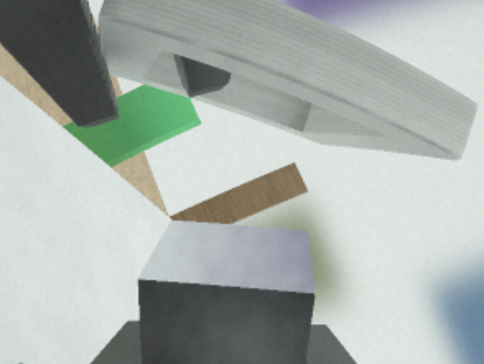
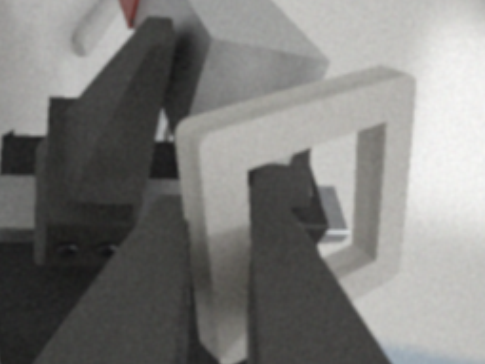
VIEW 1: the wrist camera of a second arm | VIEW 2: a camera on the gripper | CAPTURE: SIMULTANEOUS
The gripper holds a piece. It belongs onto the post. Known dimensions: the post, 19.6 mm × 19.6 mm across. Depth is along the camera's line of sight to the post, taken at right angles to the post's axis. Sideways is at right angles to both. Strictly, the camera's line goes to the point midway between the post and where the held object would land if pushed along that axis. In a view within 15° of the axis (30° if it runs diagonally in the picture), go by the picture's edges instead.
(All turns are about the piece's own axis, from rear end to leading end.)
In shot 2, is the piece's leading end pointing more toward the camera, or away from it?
away
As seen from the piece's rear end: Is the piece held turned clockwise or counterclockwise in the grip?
counterclockwise
